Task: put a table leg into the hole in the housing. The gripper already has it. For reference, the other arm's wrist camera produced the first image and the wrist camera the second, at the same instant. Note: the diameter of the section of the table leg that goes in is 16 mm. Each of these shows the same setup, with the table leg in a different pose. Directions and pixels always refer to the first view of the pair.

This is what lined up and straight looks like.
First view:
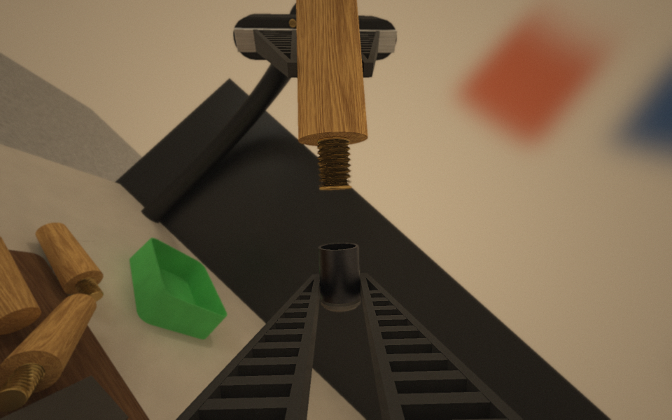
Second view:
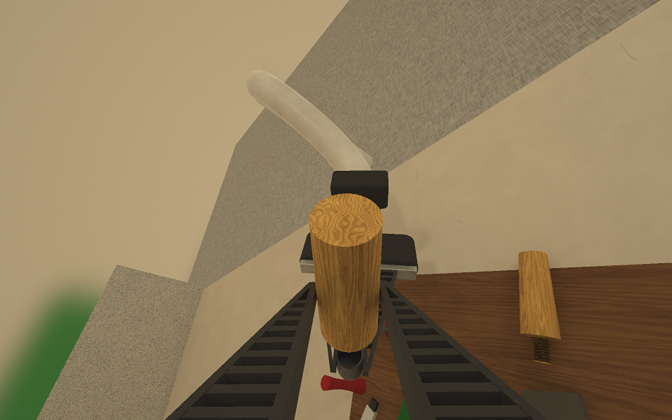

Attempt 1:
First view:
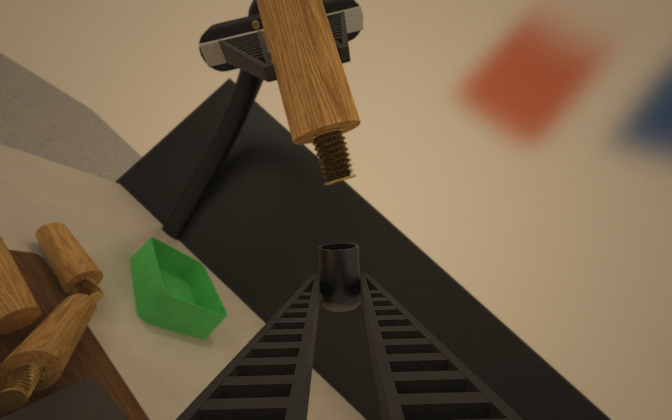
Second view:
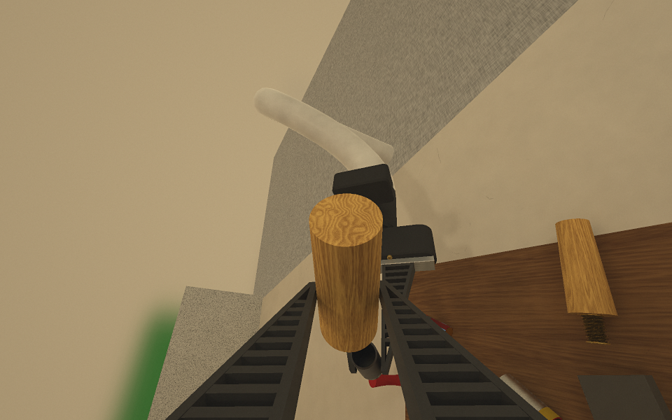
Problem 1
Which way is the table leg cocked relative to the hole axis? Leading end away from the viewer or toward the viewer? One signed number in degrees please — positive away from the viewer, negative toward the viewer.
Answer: 2
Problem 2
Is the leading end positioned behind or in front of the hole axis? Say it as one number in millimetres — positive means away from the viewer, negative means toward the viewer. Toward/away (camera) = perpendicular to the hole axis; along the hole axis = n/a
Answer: 0.1
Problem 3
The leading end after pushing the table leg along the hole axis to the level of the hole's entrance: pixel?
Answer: (343, 246)

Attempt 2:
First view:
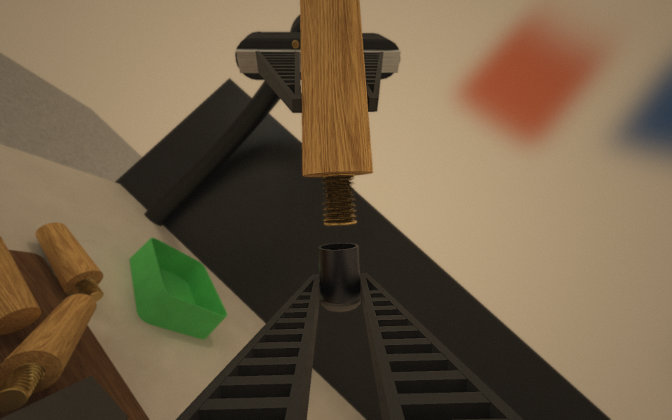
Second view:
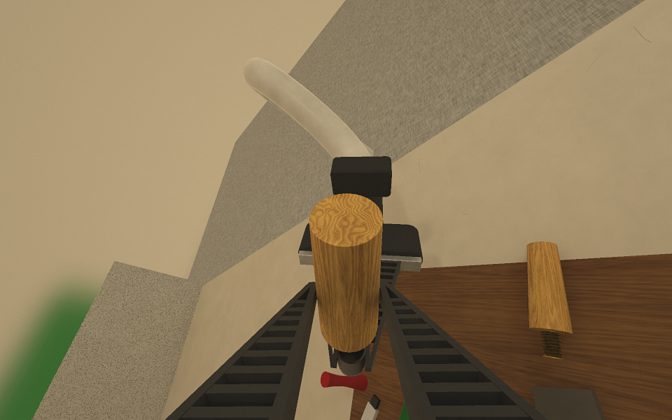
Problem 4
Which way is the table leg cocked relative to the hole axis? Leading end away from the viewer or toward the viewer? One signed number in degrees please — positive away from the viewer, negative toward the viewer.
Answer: 0
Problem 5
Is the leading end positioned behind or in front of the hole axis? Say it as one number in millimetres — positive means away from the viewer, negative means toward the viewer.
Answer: -1.8
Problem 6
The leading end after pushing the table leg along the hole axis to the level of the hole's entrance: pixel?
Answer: (341, 246)

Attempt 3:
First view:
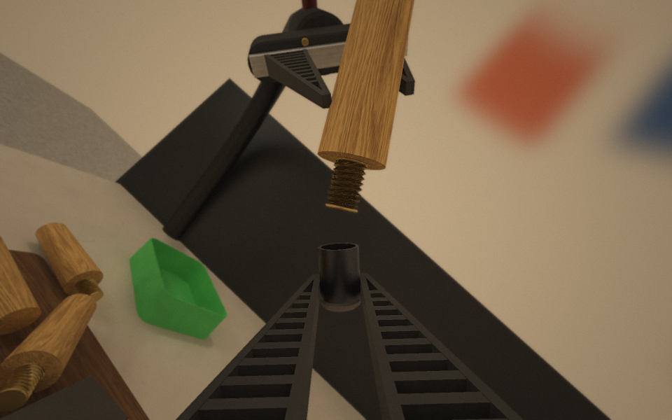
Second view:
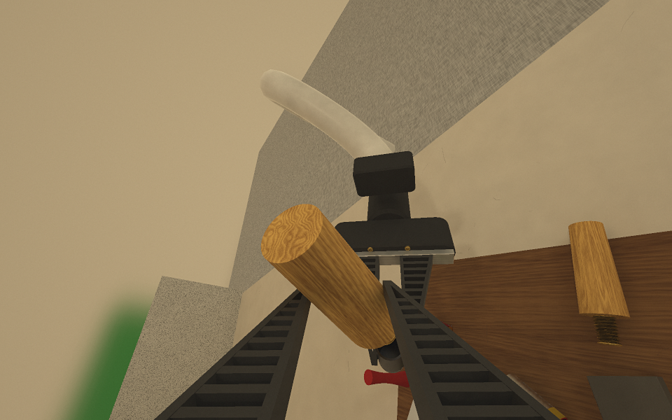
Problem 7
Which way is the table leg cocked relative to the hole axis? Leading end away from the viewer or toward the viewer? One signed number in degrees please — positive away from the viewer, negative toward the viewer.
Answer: -3
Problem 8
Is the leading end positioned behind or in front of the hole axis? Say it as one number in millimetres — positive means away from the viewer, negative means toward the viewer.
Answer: -1.3
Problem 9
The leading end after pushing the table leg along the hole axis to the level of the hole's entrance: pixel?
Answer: (342, 246)

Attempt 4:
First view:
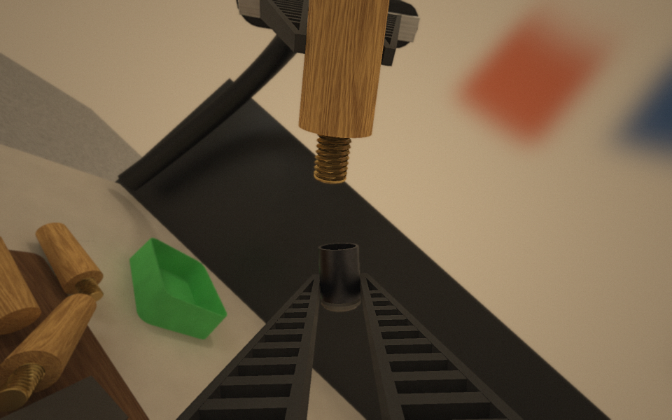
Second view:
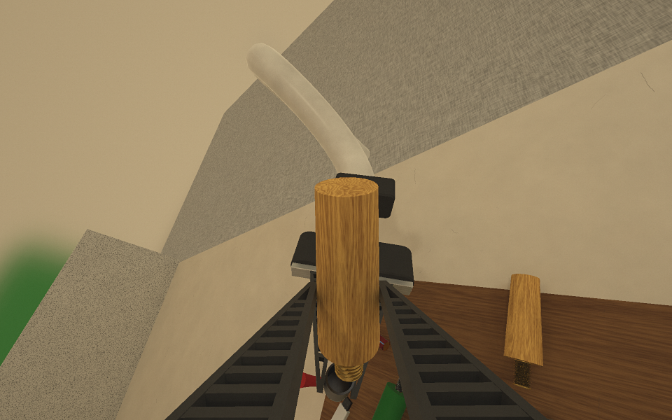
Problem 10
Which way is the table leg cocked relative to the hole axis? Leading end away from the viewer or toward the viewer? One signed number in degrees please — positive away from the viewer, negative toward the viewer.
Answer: 24
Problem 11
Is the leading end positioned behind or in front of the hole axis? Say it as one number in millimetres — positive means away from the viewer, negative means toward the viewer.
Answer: 2.1
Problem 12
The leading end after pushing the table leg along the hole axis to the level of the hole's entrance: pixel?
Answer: (333, 245)
